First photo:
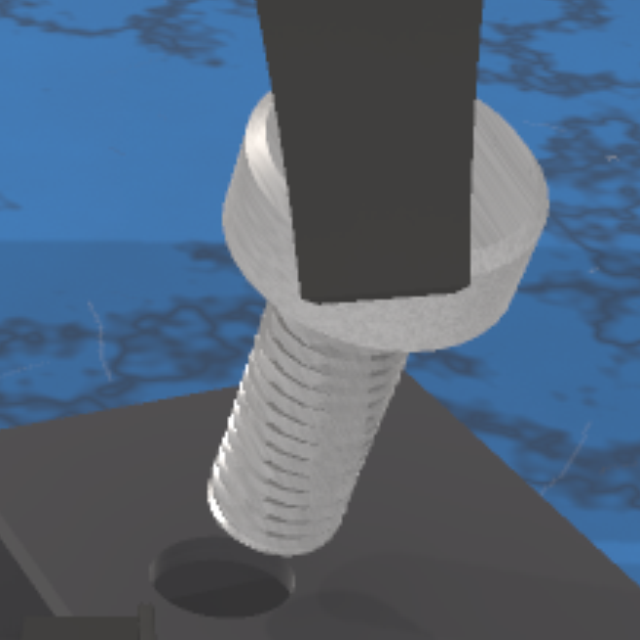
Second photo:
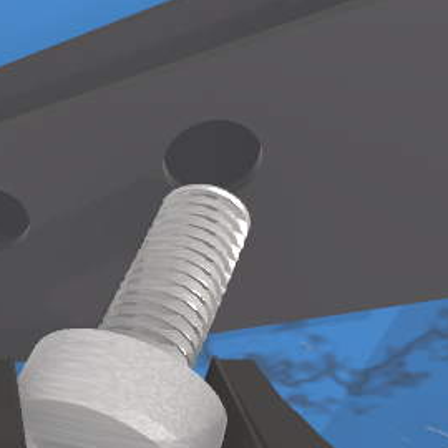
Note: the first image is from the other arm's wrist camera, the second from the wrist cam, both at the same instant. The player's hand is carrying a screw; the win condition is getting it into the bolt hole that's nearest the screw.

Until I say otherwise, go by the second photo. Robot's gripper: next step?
Swing the screw's tail end 18.1 deg right and 4.8 deg to the near side, pivoting on its tip. Shift the screw 1.4 mm right and 4.8 mm to the near side. Then push it straight in.
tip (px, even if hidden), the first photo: [272, 505]
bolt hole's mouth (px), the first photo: [222, 576]
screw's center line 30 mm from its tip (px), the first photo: [341, 318]
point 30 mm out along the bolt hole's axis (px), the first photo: [240, 347]
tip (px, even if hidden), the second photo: [205, 216]
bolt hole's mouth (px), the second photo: [211, 161]
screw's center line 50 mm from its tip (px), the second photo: [100, 443]
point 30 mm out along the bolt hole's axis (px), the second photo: [217, 267]
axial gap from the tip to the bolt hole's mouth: 10.0 mm
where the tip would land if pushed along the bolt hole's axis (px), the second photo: [204, 184]
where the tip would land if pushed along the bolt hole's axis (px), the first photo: [265, 578]

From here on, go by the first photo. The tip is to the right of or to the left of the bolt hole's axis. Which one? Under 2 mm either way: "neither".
right

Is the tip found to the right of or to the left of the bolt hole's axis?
right

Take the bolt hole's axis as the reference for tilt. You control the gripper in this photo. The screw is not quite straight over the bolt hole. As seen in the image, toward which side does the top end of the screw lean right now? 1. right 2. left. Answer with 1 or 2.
1

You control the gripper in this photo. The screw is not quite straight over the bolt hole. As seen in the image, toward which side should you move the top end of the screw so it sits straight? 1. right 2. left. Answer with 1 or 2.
2
